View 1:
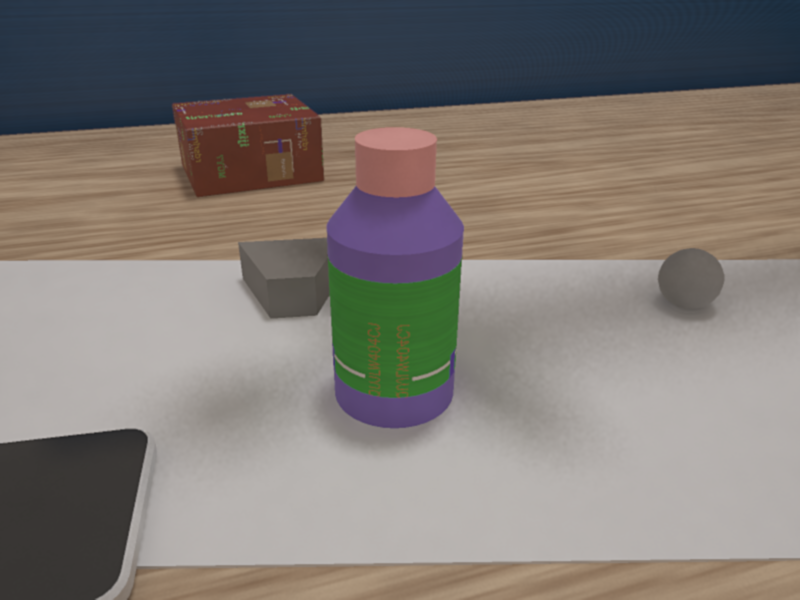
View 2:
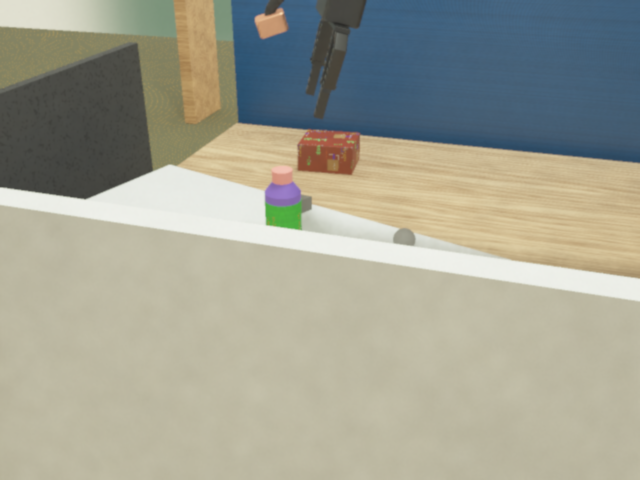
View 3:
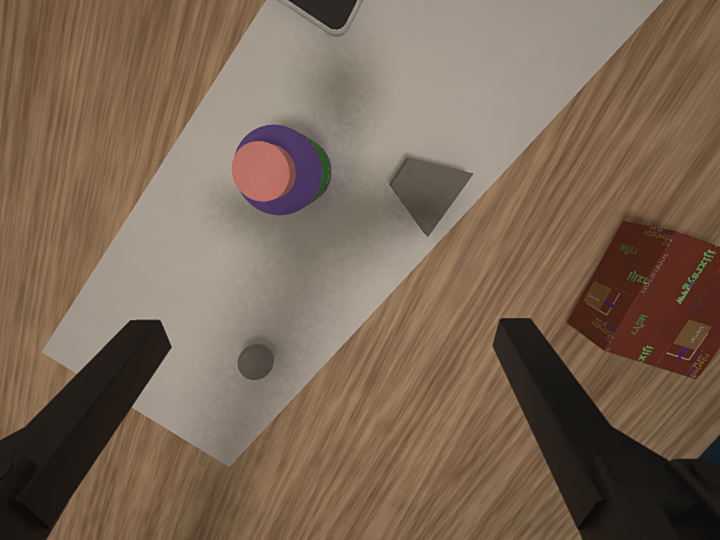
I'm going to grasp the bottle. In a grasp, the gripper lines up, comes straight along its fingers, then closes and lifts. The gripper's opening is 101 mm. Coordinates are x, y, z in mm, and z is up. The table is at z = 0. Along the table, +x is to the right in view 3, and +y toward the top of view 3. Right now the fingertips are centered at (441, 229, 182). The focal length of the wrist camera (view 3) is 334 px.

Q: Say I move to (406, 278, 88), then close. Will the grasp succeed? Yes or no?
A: Yes

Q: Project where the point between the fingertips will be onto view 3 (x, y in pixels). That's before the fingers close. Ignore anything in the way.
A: (278, 169)

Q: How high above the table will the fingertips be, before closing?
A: 88 mm
